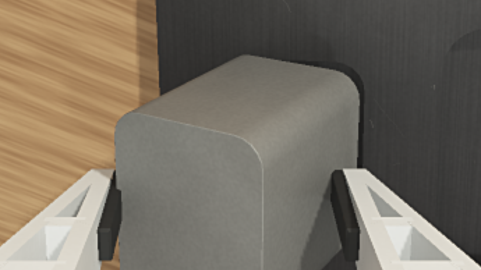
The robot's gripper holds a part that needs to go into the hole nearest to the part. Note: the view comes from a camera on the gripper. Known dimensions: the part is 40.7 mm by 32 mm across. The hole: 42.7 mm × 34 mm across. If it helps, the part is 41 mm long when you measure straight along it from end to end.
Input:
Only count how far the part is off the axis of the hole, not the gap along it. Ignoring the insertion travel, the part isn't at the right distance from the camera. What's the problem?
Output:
It's too close to the camera.
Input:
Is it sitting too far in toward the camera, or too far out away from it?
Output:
Too far in toward the camera
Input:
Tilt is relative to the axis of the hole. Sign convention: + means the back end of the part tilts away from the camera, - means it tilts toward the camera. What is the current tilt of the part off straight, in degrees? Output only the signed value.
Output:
+5
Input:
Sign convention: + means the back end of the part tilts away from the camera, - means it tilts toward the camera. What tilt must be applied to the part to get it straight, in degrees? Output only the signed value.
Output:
-5
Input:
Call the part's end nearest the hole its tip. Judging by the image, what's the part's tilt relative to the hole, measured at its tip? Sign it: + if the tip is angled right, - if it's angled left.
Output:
21°
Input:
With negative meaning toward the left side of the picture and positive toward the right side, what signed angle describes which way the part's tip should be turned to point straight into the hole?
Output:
-21°
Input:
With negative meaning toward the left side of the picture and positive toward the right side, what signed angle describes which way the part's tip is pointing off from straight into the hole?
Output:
+21°
